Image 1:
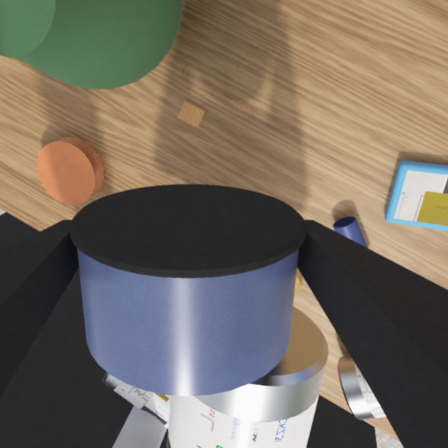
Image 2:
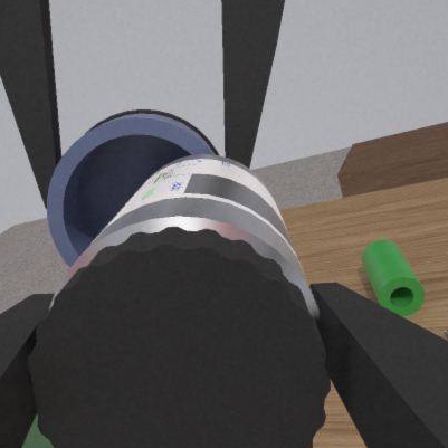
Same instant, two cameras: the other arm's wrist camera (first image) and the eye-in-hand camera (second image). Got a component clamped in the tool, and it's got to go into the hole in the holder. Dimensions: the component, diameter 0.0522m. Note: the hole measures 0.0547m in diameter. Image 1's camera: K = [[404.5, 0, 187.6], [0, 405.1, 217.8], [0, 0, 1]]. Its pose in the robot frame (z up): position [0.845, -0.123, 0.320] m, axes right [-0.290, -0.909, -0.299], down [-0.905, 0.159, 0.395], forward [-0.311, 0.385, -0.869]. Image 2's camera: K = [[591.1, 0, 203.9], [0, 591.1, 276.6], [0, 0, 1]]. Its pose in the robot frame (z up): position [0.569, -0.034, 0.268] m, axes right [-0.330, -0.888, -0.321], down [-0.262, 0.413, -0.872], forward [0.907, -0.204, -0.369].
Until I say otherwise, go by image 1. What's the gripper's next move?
Swing the component's back end 5° right, pivoting on its leading end. Move the component 21.7 mm left and 7.3 mm to the near side. Then push it straight in.
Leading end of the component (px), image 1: (252, 326)
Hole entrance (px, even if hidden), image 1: (188, 321)
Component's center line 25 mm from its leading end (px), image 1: (242, 383)
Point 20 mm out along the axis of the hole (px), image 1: (188, 370)
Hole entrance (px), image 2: (140, 213)
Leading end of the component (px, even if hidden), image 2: (204, 229)
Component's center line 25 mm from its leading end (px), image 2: (201, 248)
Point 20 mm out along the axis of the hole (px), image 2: (137, 226)
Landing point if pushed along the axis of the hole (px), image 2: (204, 225)
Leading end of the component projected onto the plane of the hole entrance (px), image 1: (253, 312)
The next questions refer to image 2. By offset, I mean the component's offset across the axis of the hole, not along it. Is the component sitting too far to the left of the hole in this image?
No
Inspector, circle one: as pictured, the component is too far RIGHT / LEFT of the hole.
Right
